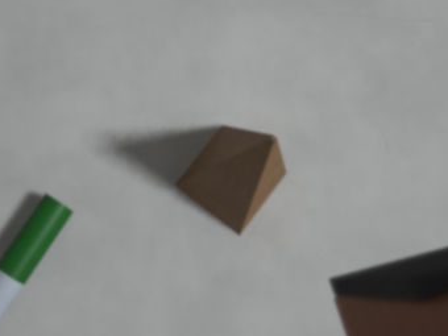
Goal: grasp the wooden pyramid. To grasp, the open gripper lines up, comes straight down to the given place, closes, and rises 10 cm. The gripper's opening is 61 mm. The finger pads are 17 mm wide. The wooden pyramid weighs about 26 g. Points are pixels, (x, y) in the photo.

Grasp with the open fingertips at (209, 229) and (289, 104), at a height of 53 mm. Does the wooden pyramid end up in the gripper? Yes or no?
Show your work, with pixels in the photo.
Way in: clear.
The fingers overlap it by 26 mm from their tips.
Width at the pads: 13 mm
Once gripped, the pads press on it about 15° from head-on.
Weight: about 26 g
Center of mass: (239, 170), 0 mm horizontally from the middle of where it's gripped
The pads can hold that.
Answer: Yes
